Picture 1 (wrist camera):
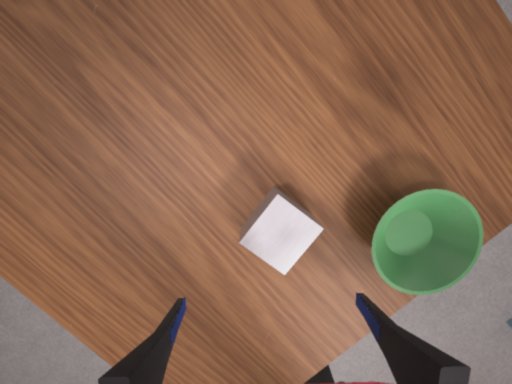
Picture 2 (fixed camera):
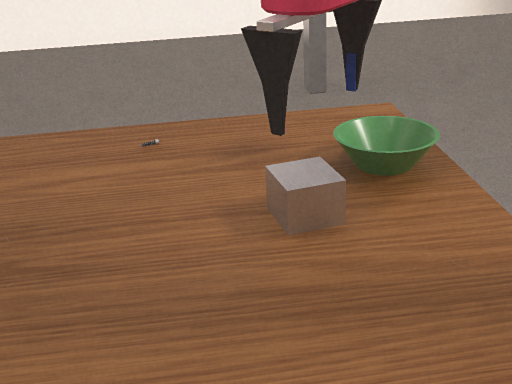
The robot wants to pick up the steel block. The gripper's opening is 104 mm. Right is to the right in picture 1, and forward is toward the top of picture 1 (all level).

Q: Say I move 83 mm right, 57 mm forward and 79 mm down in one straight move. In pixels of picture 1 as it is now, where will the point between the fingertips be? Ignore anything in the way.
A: (360, 186)

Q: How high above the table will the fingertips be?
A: 17 mm

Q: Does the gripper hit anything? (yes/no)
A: yes

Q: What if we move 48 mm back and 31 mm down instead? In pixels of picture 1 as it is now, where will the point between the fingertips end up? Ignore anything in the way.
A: (267, 332)

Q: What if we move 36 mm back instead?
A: (270, 351)
